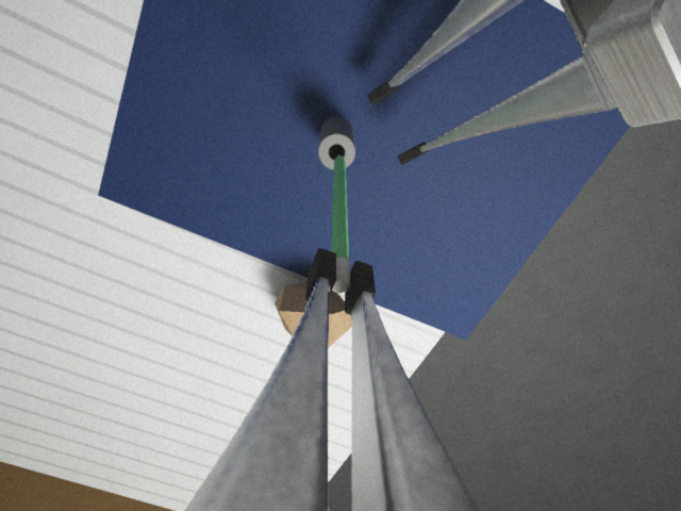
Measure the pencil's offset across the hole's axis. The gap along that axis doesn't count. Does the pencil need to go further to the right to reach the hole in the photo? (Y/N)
N

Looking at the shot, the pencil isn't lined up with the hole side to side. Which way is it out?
Right

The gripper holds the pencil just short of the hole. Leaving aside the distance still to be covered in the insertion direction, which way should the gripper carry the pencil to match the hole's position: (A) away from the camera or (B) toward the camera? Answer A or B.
A

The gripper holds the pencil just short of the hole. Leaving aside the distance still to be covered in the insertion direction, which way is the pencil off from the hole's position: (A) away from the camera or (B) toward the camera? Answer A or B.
B
